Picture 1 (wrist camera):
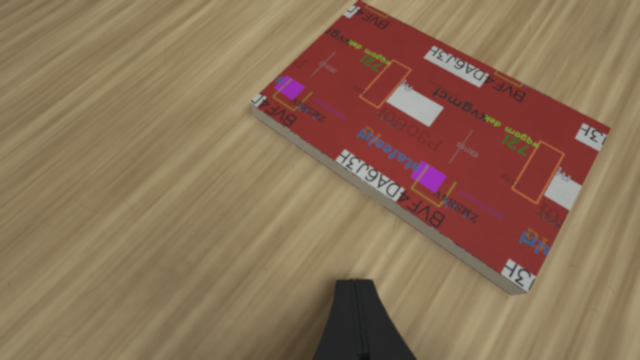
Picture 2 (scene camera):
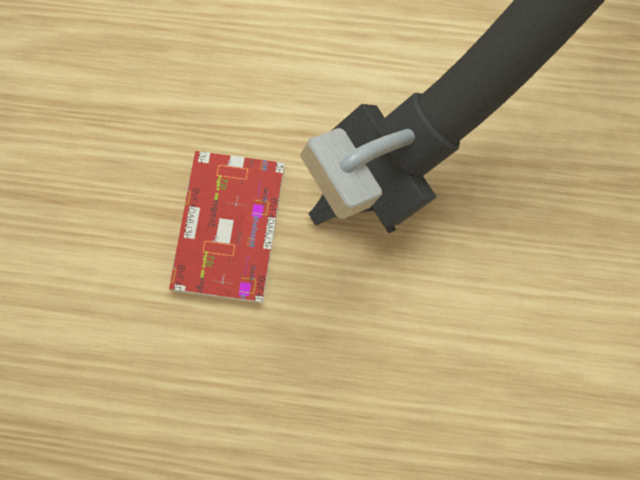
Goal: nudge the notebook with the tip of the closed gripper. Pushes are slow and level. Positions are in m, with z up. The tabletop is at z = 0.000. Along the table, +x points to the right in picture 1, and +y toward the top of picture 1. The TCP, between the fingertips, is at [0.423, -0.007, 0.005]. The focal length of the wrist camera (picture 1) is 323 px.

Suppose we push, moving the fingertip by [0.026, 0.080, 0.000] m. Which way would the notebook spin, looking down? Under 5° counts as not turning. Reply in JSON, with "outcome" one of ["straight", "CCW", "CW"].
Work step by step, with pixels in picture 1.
The push goes from [353, 284] to [397, 122].
In picture 1, it goes mostly up.
The center of mass is at [421, 122].
The push's line passes left of the center of mass.
Pushing up, left of the center of mass, turns it clockwise.
Answer: {"outcome": "CW"}
